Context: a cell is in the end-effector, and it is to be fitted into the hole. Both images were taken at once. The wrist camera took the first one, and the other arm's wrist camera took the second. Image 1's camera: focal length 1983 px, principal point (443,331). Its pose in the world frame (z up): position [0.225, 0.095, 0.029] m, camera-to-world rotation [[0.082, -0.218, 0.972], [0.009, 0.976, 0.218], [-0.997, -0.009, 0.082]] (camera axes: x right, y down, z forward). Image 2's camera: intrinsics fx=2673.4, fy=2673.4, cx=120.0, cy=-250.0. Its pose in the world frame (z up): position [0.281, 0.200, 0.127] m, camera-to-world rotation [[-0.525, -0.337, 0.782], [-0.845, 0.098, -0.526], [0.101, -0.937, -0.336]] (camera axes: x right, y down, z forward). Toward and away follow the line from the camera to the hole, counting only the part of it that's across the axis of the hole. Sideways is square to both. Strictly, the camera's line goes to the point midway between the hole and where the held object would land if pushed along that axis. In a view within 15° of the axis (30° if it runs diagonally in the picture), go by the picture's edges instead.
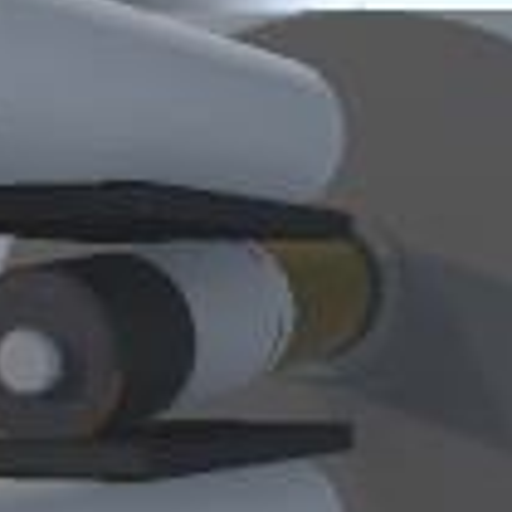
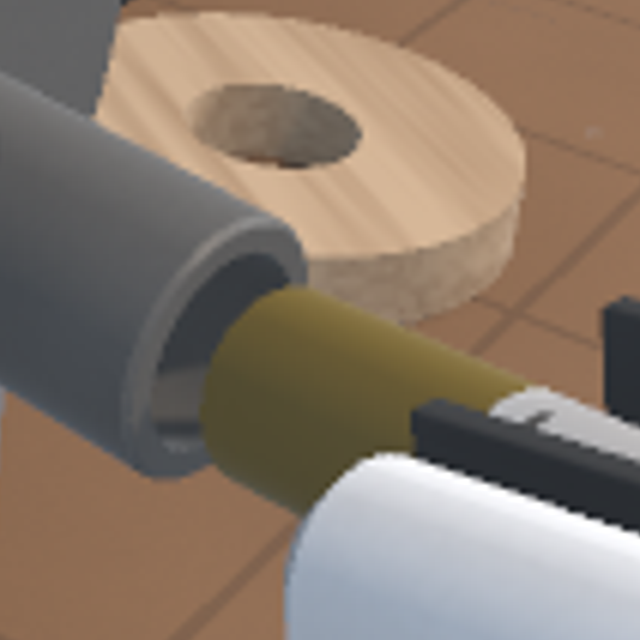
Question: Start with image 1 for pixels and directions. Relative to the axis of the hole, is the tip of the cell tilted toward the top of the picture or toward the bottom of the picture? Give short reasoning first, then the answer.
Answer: Tip at (306,288)
30 mm back along its center line: (140,331)
If it were straight, that would be at (232,250)
The difference has a component of 79.7 px toward the bottom of the picture
At about 16.12 px/mm, that's 79.7 / 16.12 = 4.9 mm
Its tail end leans asin(4.9 / 30) = 9° that way, so its tip points toward the top of the picture
=> Up
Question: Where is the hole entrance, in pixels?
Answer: (313,288)
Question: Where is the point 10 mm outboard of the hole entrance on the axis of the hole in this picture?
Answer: (293,278)
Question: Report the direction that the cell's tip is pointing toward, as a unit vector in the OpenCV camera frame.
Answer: [0.28, -0.11, 0.95]
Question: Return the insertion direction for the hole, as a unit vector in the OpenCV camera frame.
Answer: [0.08, 0.06, 1.00]
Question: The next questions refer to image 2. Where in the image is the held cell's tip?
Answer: (274,384)
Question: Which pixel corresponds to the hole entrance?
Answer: (222,352)
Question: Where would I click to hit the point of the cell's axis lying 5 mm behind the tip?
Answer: (341,416)
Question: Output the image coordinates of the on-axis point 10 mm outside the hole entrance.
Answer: (375,439)
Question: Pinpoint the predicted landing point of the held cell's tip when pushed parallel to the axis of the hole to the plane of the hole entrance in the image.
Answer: (220,353)
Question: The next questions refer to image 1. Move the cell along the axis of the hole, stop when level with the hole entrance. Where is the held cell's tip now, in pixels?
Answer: (313,291)
